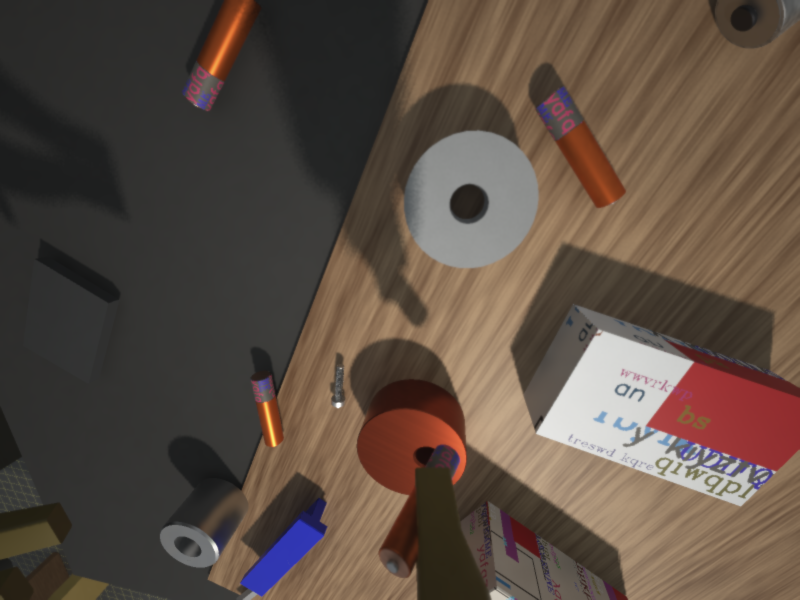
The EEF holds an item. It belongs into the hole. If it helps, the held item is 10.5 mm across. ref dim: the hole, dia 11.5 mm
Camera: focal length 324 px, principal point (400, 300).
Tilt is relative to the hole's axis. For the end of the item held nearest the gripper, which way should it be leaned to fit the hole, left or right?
right

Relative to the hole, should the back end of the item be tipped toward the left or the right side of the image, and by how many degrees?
Toward the right side, 19 degrees

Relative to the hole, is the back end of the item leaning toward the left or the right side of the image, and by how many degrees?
Toward the left side, 19 degrees

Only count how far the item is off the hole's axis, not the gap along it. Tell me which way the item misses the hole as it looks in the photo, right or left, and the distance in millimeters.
Right, 8.5 millimeters

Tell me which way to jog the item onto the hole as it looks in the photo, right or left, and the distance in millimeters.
Left, 8.5 millimeters

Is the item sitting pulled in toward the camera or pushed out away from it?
Pulled in toward the camera, 20.7 mm.
